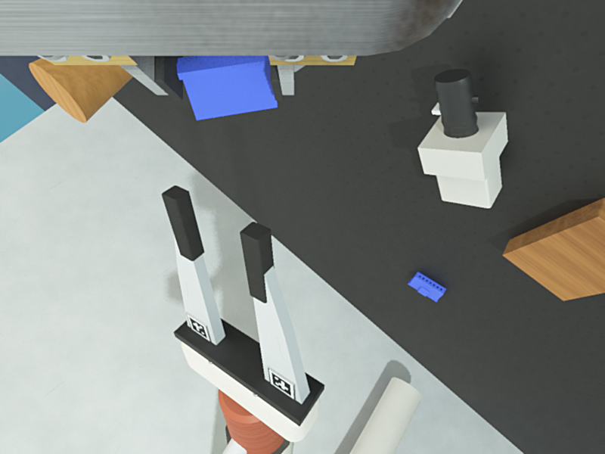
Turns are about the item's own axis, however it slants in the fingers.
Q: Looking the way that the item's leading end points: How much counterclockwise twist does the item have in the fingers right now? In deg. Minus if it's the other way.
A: 13

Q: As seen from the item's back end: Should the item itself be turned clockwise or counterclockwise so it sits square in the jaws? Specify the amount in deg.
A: Clockwise, 13°
